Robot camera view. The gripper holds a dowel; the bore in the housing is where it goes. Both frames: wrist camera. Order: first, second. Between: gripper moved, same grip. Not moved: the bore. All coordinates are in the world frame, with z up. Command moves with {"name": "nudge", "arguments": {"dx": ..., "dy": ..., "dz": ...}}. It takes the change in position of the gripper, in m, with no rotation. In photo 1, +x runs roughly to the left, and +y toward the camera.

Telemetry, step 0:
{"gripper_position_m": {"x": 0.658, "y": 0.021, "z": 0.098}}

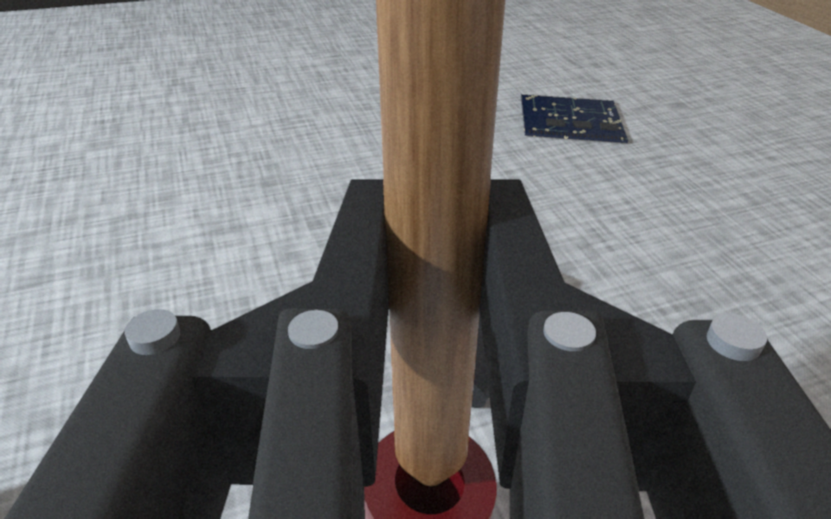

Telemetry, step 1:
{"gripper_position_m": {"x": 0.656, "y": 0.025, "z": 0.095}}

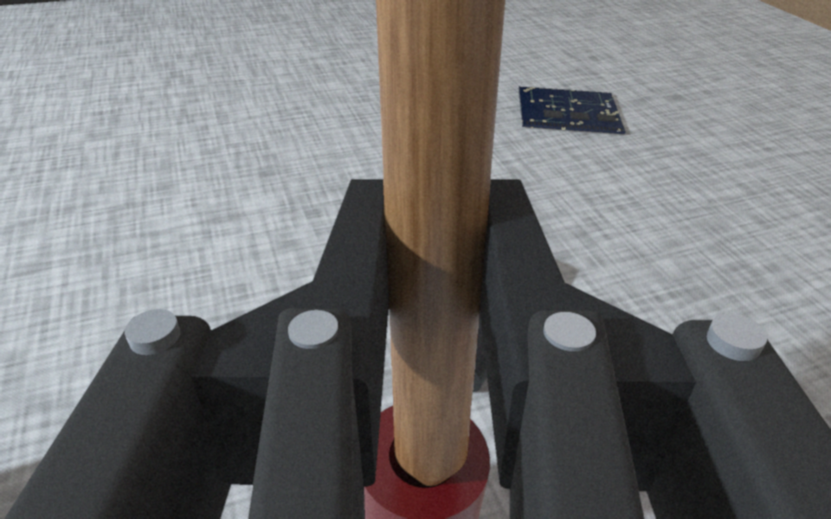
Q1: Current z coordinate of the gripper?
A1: 0.095 m
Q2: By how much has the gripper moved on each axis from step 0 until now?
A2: {"x": -0.002, "y": 0.004, "z": -0.003}
